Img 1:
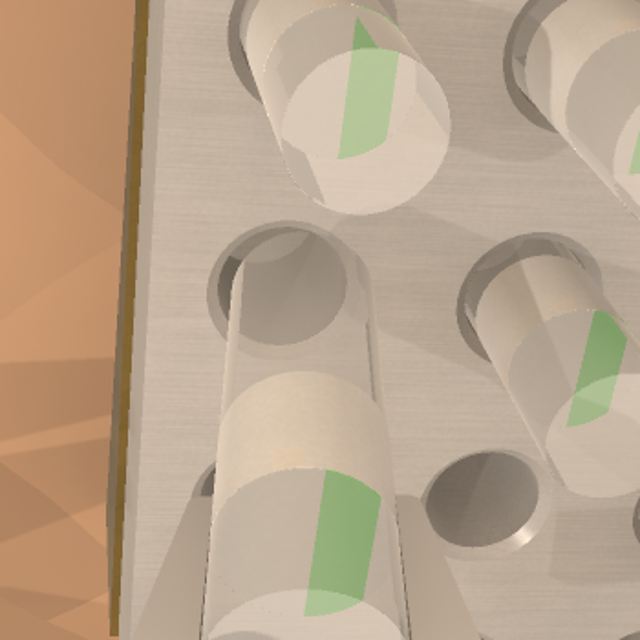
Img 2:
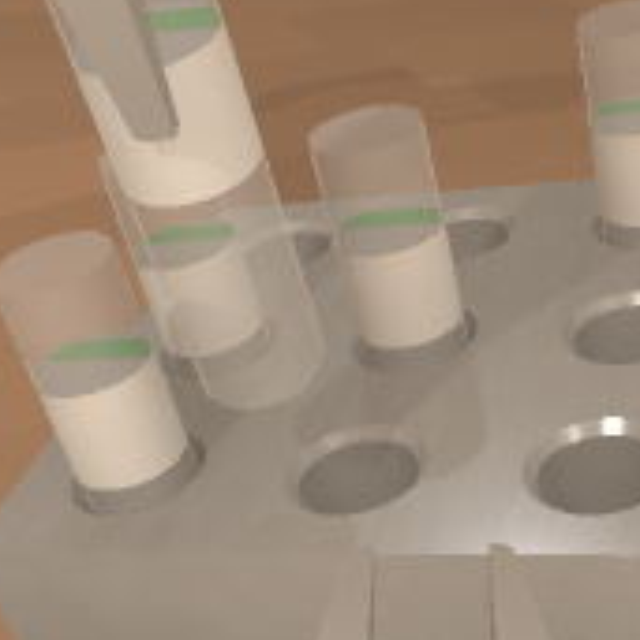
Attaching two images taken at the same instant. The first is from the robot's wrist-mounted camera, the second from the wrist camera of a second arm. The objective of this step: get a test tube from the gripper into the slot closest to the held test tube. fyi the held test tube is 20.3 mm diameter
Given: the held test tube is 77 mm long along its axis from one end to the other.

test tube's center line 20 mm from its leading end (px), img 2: (230, 270)
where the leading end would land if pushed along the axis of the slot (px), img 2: (298, 473)
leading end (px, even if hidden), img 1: (302, 293)
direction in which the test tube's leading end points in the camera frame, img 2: [0.19, 0.69, 0.70]
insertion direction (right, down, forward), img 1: [-0.13, -0.53, 0.84]

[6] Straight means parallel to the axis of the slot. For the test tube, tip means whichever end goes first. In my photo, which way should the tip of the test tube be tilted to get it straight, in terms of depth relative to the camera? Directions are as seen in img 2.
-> Toward the camera

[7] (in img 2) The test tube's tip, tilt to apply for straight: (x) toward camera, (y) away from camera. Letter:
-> x
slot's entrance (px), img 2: (356, 468)
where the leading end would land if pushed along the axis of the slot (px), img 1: (283, 234)

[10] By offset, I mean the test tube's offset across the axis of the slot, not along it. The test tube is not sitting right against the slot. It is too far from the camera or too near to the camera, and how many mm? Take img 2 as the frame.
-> Too far from the camera, by 4 mm.
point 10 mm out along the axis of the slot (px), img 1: (292, 321)
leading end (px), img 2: (266, 370)
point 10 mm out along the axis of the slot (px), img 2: (342, 420)

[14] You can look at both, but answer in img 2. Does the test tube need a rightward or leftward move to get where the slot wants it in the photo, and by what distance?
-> Rightward, 9 mm

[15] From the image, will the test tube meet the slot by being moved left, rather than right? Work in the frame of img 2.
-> No
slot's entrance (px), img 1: (284, 292)
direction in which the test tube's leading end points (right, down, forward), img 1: [0.00, -0.55, 0.83]
